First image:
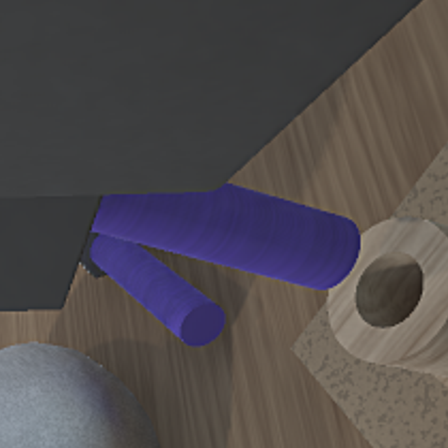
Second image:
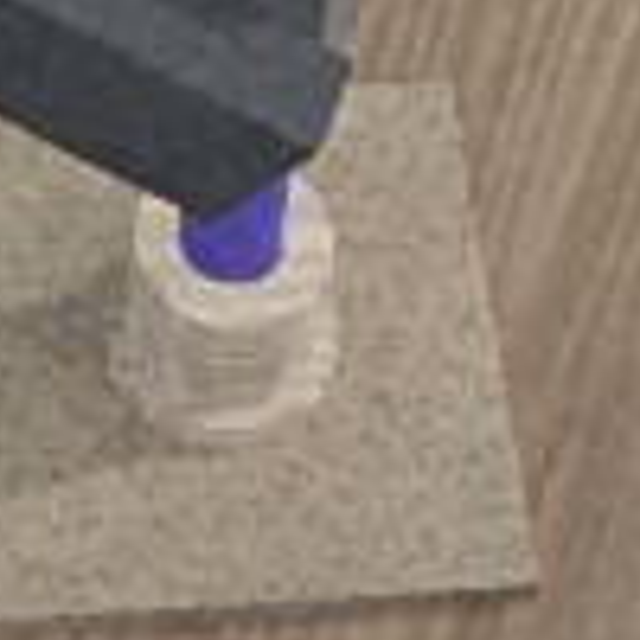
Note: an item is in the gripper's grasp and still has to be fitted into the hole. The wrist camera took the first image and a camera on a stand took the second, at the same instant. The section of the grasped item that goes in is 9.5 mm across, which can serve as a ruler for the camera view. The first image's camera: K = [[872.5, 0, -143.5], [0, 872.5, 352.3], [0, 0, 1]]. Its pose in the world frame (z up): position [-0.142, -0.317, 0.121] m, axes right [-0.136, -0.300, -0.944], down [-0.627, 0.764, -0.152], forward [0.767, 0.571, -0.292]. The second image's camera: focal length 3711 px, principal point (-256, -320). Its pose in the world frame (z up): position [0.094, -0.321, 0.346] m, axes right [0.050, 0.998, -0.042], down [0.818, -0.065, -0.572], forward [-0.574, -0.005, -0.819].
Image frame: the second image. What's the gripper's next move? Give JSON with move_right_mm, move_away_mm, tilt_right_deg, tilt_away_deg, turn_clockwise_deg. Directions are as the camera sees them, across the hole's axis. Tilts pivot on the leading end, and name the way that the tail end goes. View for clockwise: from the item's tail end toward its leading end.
{"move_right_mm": 0.4, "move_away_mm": 4.0, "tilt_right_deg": 0, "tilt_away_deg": 2, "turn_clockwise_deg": 0}
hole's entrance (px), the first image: (388, 289)
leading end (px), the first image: (329, 253)
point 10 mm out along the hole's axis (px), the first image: (325, 275)
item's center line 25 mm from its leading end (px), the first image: (160, 206)
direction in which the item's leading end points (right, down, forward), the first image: [0.94, 0.19, 0.27]
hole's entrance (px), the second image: (233, 238)
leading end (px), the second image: (229, 237)
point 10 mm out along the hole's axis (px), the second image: (240, 190)
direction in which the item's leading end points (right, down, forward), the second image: [0.06, 0.54, 0.84]
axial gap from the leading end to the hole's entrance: 8.0 mm
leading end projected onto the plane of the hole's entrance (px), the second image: (223, 275)
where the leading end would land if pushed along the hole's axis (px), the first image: (377, 264)
